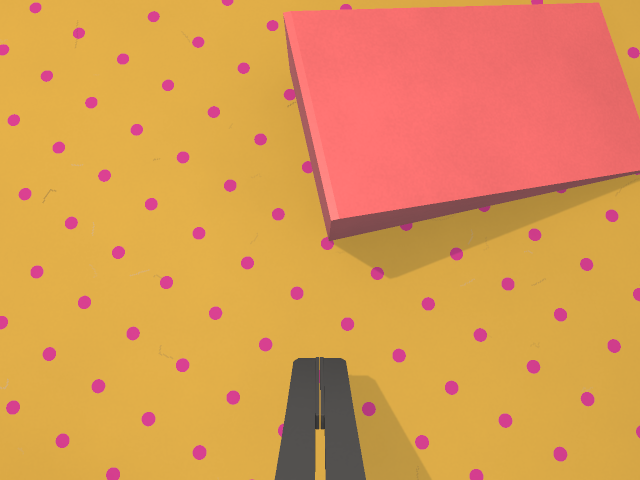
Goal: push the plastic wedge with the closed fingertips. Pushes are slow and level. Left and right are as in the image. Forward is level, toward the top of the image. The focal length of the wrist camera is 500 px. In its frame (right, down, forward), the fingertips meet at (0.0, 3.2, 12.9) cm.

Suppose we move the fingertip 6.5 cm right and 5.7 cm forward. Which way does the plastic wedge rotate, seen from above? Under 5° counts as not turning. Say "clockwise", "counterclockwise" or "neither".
counterclockwise
